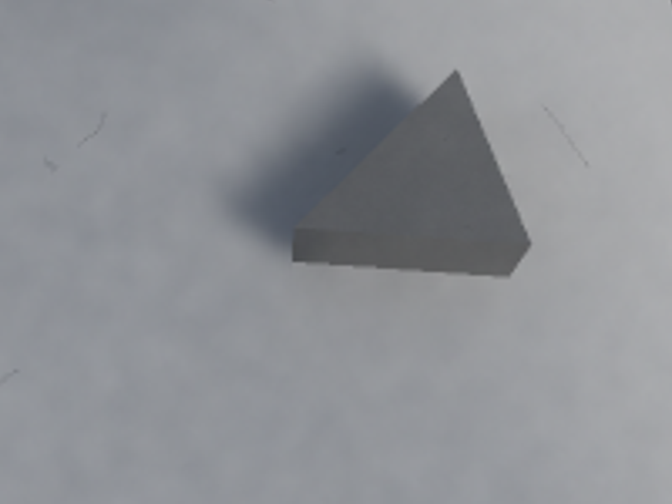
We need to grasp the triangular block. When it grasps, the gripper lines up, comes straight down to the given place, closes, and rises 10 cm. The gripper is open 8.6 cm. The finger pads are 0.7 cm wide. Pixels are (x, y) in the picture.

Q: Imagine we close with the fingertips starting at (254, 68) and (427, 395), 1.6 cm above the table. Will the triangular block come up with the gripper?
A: Yes.
